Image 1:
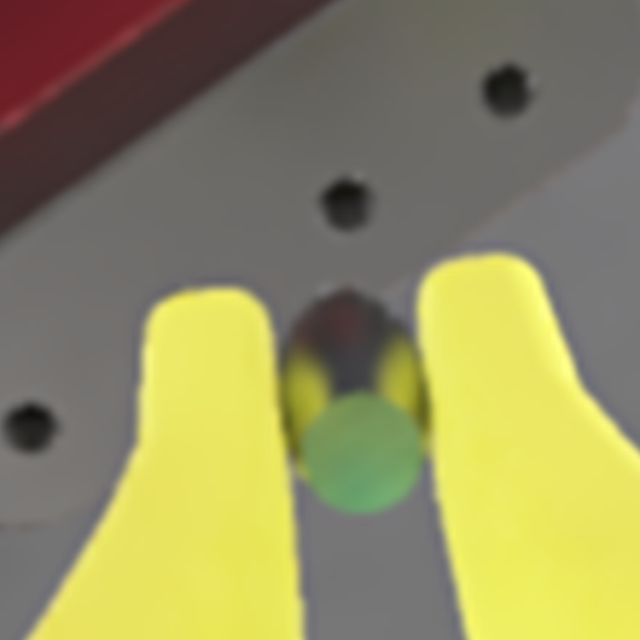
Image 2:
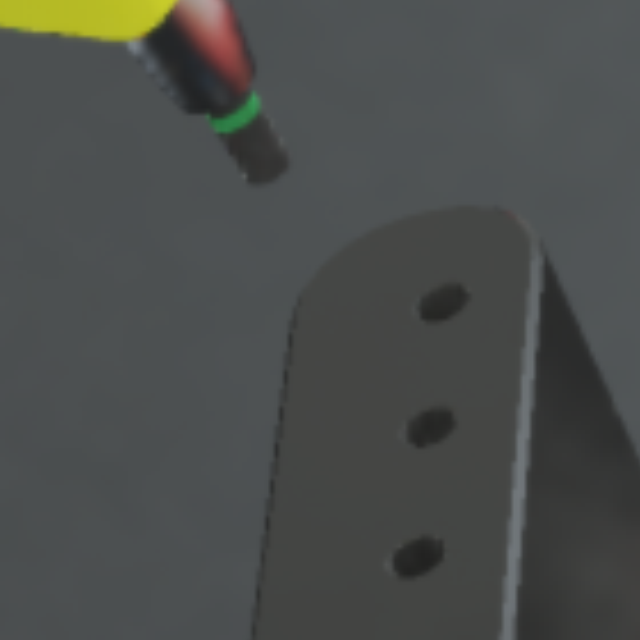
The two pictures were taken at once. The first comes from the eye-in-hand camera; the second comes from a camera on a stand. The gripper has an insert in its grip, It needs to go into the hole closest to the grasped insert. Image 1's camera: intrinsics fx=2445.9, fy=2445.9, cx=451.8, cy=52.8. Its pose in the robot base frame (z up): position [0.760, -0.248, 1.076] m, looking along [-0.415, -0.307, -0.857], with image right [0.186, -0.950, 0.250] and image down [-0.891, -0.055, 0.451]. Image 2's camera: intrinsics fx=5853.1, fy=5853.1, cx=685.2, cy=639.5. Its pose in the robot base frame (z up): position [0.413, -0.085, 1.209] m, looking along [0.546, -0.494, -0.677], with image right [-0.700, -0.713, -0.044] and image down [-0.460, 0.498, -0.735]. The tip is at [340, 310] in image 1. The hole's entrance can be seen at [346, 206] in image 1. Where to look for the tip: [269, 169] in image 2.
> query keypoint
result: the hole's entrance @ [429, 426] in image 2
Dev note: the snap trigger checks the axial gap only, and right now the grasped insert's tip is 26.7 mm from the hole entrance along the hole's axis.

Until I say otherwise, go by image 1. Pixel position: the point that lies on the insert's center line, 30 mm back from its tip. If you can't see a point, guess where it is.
[360, 441]
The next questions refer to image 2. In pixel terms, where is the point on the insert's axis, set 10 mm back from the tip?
[204, 63]
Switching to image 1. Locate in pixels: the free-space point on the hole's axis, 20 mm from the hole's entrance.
[362, 297]
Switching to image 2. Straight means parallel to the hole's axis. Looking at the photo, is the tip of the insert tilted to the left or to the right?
To the right.
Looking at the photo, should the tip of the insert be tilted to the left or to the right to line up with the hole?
To the left.
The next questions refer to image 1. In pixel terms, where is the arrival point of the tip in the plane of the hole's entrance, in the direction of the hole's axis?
[322, 186]
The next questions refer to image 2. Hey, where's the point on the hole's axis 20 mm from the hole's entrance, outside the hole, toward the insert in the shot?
[333, 226]
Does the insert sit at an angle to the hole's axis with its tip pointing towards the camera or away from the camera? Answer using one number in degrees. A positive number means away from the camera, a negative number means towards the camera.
-5.6
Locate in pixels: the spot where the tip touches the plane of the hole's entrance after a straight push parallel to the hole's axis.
[399, 437]
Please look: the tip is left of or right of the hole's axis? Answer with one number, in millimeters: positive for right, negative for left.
-2.3
